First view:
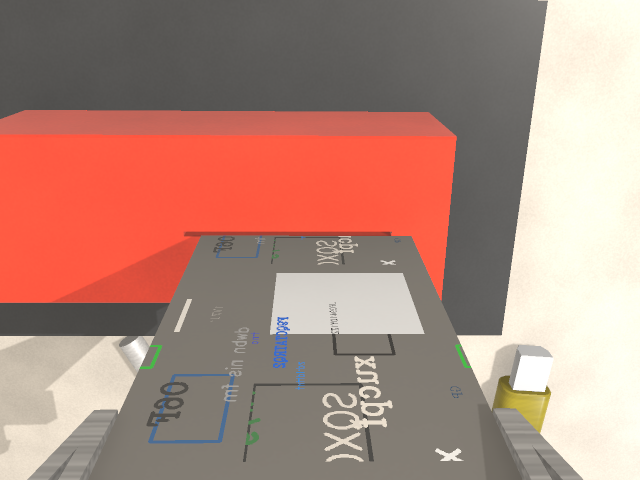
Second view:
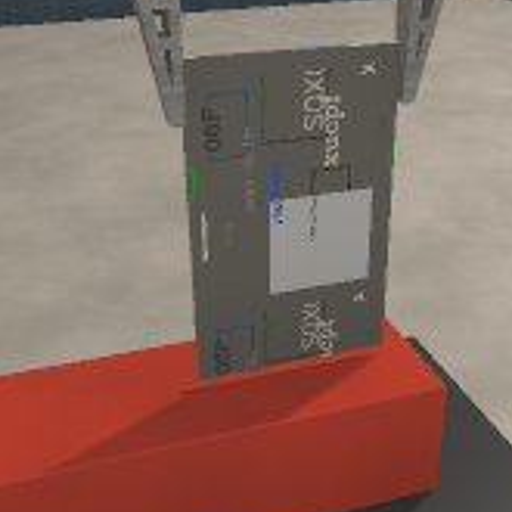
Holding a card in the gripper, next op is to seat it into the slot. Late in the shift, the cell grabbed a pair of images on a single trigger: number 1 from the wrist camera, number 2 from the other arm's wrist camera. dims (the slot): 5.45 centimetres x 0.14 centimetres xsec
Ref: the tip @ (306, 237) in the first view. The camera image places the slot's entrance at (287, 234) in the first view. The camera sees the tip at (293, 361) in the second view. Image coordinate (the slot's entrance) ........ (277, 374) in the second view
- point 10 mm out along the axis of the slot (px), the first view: (286, 248)
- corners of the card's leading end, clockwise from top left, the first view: (206, 235), (405, 235), (405, 238), (206, 238)
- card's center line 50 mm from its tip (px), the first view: (306, 338)
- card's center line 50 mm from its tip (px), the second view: (293, 194)
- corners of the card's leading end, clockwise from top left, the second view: (203, 378), (376, 343), (377, 345), (203, 380)
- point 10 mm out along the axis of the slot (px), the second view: (276, 343)
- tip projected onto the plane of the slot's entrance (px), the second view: (293, 370)
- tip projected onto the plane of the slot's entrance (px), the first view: (306, 233)
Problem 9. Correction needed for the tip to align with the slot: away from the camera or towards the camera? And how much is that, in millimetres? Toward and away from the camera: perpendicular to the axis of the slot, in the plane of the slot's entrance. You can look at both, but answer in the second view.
towards, 1.9 mm
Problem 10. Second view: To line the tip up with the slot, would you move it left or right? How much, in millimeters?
left, 4.5 mm
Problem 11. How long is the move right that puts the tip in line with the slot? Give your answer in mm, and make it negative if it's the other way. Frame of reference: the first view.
-4.9
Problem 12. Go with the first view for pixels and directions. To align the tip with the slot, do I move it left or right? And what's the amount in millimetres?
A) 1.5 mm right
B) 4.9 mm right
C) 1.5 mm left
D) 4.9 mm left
D
